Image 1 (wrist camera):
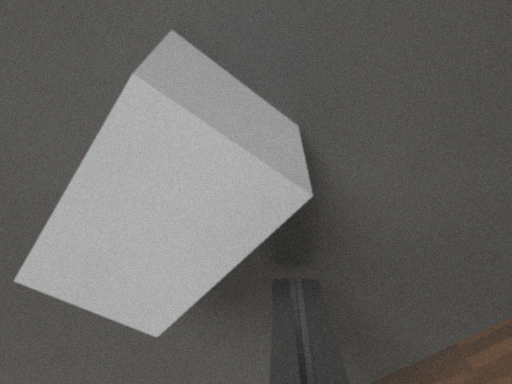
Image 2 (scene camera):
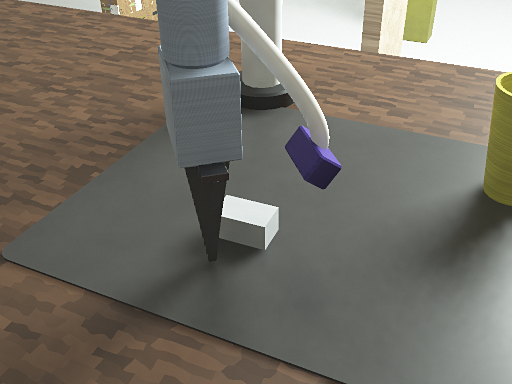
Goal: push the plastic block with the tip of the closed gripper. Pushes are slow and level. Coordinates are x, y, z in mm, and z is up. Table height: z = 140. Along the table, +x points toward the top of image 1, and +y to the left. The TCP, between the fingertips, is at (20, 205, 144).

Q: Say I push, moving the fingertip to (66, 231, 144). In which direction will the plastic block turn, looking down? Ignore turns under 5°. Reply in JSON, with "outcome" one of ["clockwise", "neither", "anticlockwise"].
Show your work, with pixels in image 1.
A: The push goes from (294, 284) to (176, 128).
In image 1, it goes mostly up.
The center of mass is at (163, 199). Projected to the push's height, it's at (171, 177).
The push's line passes right of the center of mass.
Pushing up, right of the center of mass, turns it counterclockwise.
Answer: {"outcome": "anticlockwise"}

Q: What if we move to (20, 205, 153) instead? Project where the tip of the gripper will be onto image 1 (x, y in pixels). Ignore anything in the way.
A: (297, 313)
